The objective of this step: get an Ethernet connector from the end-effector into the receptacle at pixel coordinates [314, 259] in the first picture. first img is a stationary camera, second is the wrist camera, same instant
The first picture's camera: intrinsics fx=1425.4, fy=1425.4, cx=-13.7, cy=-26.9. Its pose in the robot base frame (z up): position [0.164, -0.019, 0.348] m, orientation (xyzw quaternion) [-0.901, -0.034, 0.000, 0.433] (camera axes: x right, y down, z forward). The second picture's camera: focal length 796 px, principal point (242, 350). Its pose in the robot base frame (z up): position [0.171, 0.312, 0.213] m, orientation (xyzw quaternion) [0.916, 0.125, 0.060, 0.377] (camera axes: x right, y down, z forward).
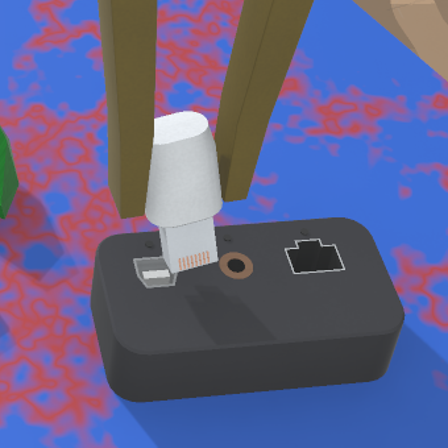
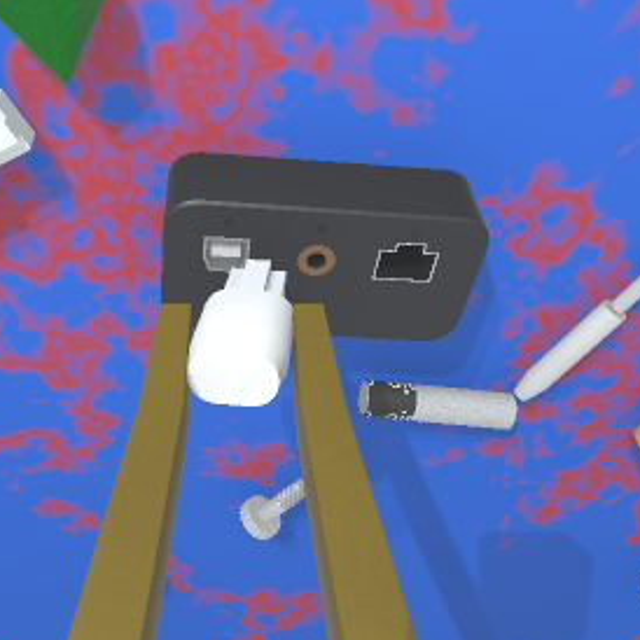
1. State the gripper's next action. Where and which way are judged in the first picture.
Swing the Ethernet connector's back end 14° to the right and 8° toward the viewer, pivoting on its tip. Roll it 5° clockwise, as seen from its back end. Shift the Ethernet connector 28.6 mm to the right and 15.7 mm away from the viewer. Then slide it straight in.
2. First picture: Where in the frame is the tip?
(190, 259)
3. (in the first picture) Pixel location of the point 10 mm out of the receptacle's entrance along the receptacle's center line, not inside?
(321, 232)
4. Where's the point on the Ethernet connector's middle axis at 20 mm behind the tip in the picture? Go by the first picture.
(181, 192)
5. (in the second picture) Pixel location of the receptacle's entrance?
(405, 266)
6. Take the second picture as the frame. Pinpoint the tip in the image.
(258, 283)
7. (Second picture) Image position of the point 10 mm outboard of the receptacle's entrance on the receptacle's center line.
(412, 295)
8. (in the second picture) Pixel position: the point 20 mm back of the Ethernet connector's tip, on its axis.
(246, 328)
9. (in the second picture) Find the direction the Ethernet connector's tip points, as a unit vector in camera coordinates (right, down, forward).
[0.13, -0.51, 0.85]
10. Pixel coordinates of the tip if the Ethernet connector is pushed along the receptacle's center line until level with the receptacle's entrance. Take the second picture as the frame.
(257, 264)
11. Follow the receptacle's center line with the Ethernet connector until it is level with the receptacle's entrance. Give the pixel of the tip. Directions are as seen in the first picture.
(187, 276)
